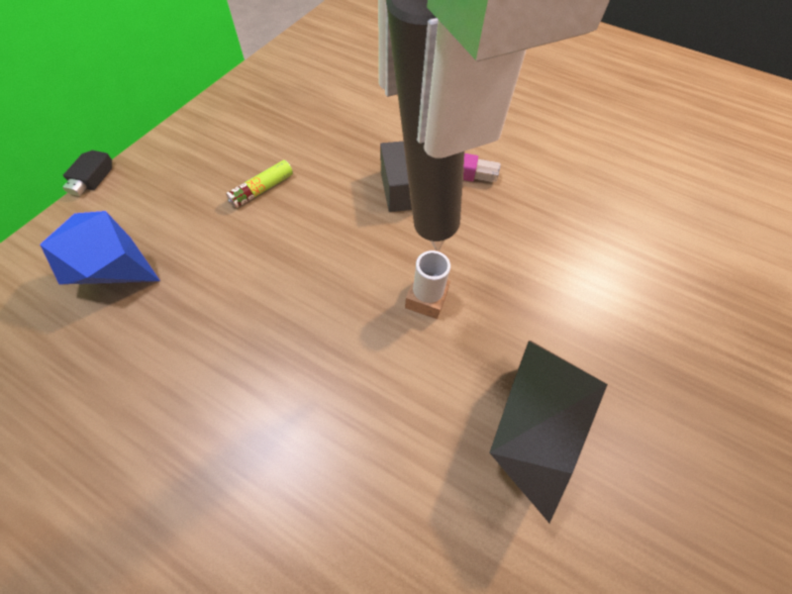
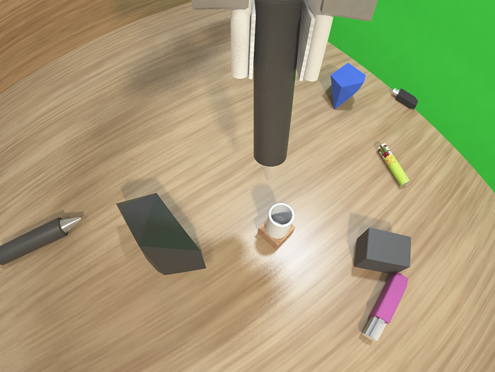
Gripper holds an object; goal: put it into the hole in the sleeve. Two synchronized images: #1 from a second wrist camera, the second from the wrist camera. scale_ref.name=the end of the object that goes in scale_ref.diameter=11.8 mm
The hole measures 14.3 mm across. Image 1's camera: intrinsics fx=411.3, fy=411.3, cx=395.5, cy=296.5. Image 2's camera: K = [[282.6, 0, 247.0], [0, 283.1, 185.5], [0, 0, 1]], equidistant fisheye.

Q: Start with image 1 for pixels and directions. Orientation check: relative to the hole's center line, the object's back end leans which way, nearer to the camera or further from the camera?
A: nearer
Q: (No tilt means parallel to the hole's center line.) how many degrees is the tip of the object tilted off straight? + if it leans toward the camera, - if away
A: -8°
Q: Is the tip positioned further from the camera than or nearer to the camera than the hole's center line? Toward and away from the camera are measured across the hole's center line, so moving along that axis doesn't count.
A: nearer
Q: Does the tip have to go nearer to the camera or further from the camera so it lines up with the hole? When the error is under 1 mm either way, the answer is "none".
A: further
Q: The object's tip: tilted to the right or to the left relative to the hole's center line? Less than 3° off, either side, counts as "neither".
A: right
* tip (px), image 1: (437,248)
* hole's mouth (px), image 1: (433,264)
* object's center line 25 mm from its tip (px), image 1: (436,212)
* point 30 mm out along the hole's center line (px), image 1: (440,225)
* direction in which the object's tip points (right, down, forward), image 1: [0.11, 0.39, 0.91]
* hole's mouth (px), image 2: (281,214)
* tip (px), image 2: (268,179)
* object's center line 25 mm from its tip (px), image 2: (270,146)
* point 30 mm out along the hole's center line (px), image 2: (288,192)
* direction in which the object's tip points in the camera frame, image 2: [0.01, 0.63, 0.78]
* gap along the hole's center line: 31.8 mm
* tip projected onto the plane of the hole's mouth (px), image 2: (264,203)
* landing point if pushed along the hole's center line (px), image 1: (429,287)
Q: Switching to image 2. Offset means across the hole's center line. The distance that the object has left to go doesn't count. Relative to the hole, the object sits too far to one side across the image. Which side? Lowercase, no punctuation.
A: left
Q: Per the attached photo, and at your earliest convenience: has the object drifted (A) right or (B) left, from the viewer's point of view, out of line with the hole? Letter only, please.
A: B
